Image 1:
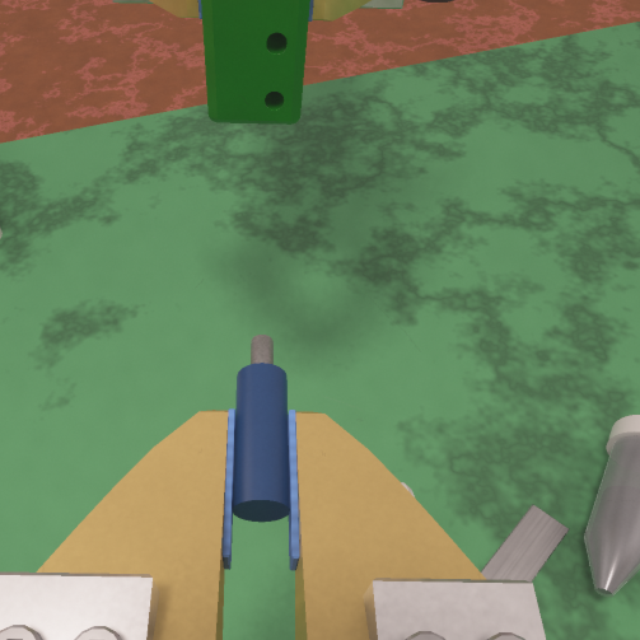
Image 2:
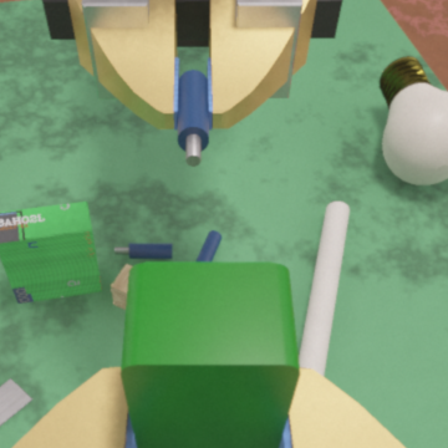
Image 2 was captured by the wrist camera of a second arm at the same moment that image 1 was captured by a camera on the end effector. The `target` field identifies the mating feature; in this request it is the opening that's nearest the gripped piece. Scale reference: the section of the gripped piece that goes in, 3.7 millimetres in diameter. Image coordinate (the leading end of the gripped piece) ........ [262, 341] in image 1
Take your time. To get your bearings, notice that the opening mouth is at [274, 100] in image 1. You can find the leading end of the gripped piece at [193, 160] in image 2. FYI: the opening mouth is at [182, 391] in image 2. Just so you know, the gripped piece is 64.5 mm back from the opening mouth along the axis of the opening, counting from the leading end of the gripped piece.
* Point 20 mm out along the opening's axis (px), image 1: [273, 161]
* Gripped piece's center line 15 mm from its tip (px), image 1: [261, 419]
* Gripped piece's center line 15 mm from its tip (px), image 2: [193, 120]
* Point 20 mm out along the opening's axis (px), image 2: [183, 305]
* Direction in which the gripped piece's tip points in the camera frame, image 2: [0.01, 0.87, -0.49]
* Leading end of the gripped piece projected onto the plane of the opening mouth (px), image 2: [191, 392]
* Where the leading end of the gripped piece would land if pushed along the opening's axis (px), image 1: [266, 101]
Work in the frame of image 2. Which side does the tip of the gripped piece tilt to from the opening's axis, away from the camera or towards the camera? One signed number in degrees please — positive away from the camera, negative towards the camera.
2.3
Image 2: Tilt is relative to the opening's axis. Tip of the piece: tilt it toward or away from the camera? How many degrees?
Toward, 2.3°
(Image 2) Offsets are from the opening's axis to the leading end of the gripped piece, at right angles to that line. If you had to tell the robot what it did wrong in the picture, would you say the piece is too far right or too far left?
I'd say it's too far right.
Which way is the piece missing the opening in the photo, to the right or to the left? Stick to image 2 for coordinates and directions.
It's missing it to the right.
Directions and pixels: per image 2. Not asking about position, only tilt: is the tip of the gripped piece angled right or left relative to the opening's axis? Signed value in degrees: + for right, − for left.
0.5
